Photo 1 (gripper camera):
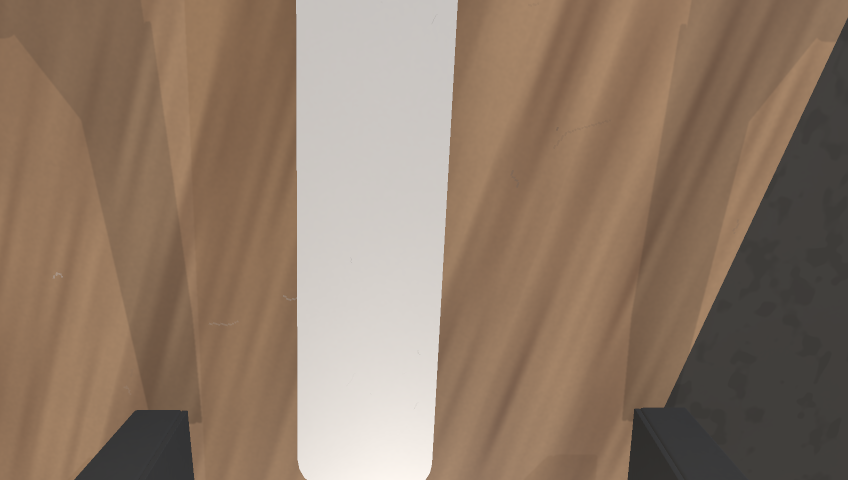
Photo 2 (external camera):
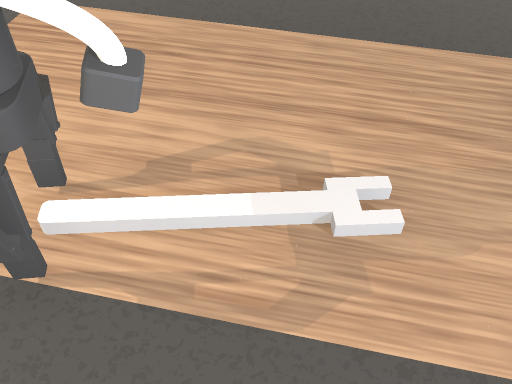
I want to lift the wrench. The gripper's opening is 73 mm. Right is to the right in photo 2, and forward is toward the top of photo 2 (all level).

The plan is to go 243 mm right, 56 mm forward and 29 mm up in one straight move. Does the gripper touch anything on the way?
No
